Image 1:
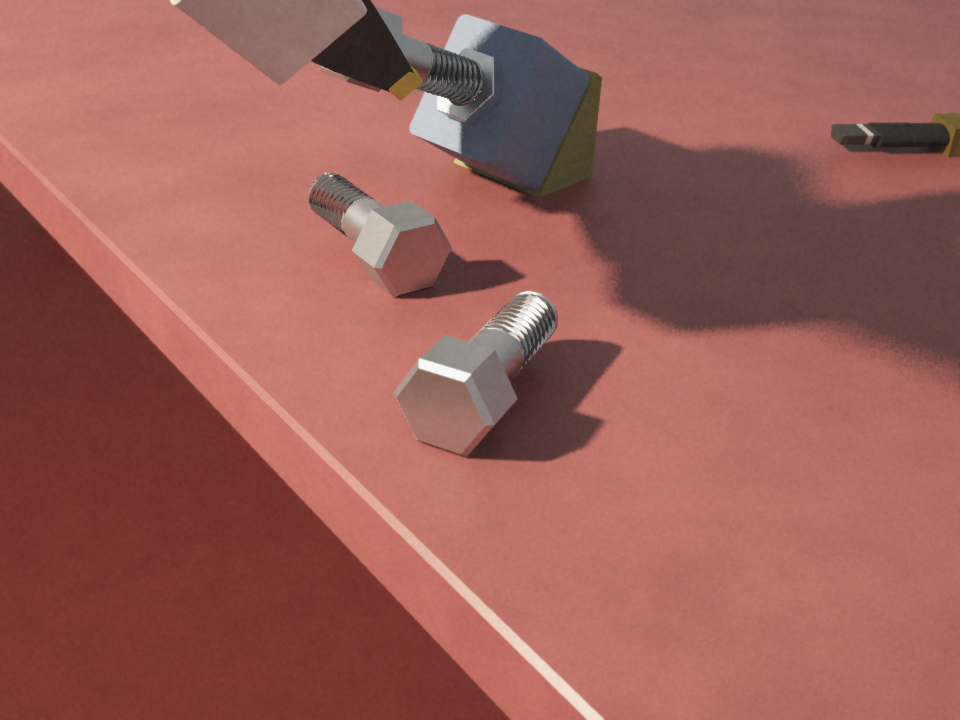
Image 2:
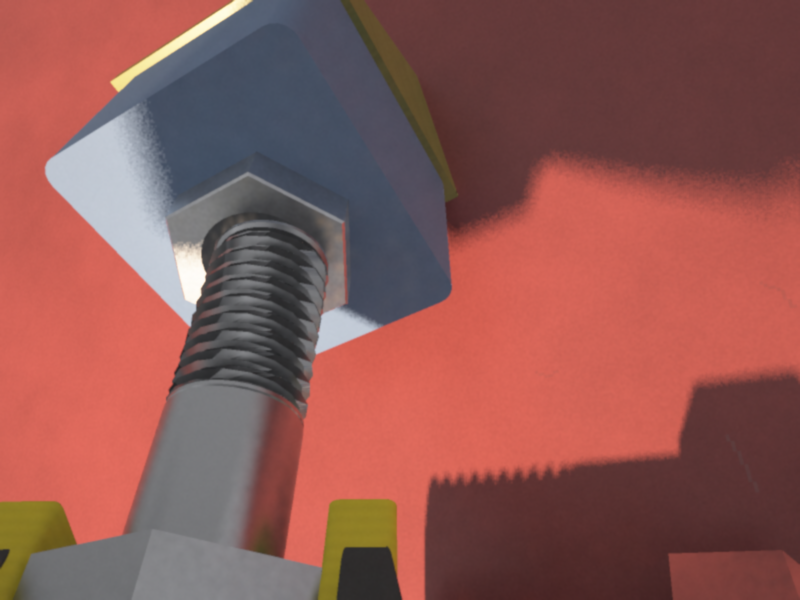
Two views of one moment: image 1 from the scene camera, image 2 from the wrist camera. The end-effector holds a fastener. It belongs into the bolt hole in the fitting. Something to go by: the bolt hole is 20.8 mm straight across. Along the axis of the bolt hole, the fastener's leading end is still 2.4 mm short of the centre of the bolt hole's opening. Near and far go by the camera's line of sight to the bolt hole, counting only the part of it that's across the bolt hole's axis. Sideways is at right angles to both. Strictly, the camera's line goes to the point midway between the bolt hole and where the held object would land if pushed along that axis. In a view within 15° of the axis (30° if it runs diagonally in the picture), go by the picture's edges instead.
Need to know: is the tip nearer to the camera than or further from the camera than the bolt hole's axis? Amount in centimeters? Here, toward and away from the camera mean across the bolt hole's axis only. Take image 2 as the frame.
0.3 cm nearer
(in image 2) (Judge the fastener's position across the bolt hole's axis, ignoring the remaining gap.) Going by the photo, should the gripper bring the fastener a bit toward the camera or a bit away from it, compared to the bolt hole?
A bit away from the camera, 3 mm.
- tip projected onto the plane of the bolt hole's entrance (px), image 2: [275, 251]
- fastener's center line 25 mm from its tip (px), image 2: [244, 381]
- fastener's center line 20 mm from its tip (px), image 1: [436, 70]
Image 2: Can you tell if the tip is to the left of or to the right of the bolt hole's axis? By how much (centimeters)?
0.2 cm right
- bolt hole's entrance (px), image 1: [464, 83]
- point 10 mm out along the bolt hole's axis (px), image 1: [451, 75]
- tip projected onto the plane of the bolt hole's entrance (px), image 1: [471, 84]
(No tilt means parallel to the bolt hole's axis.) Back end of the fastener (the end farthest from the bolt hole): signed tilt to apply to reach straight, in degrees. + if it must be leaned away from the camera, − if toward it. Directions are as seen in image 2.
-11°
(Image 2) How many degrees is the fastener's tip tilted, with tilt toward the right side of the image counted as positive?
-3°
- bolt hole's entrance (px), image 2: [260, 263]
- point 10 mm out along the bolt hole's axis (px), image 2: [248, 297]
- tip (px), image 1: [468, 82]
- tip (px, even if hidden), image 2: [273, 259]
